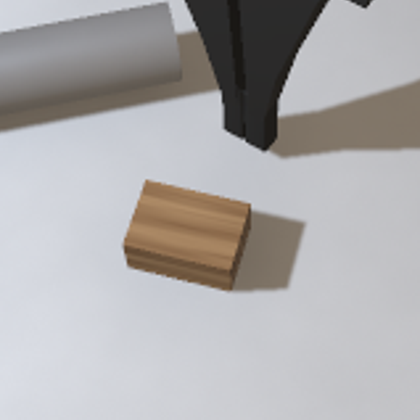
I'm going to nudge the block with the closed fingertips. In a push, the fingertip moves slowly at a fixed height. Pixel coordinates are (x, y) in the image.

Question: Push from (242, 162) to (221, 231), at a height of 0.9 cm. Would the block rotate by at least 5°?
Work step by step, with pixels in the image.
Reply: In the image, it goes mostly down.
The center of mass is at (188, 235).
The push's line passes right of the center of mass.
Pushing down, right of the center of mass, turns it clockwise.
Answer: Yes
